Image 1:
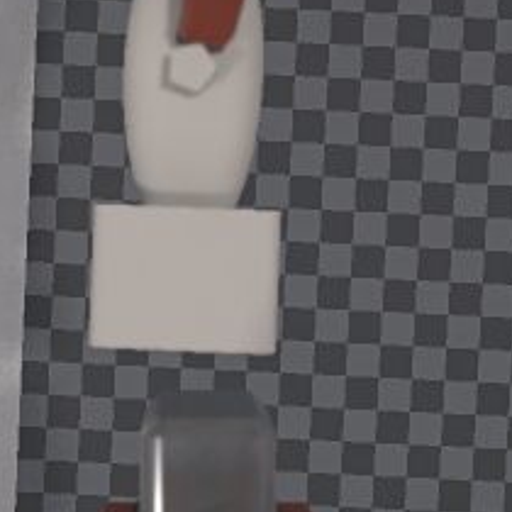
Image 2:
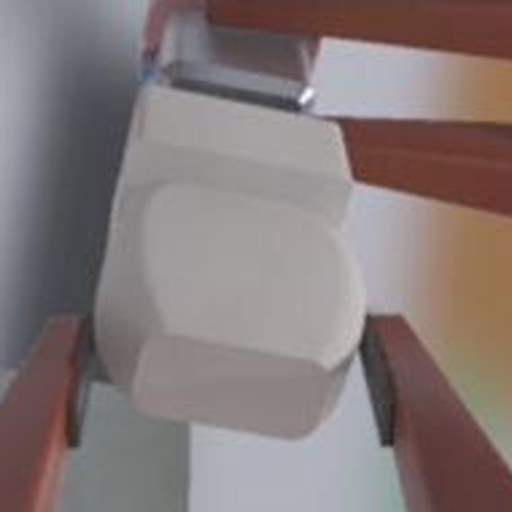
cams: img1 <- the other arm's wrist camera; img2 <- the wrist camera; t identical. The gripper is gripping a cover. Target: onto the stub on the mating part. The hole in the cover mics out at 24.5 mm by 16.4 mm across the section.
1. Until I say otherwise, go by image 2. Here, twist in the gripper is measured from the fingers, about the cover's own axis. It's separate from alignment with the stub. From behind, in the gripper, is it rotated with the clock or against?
with

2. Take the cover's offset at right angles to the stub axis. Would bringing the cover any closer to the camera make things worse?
No

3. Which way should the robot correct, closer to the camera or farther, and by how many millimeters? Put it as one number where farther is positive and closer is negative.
-2.7 mm

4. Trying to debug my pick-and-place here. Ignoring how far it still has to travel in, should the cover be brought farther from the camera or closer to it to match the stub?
Closer

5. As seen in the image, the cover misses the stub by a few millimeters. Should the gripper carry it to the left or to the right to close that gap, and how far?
To the right, 0.8 mm

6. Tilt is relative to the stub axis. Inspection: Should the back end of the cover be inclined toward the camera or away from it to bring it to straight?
The back end should be inclined 2° away from the camera.

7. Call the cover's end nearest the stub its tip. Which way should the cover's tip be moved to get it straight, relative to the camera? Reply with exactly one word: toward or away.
toward
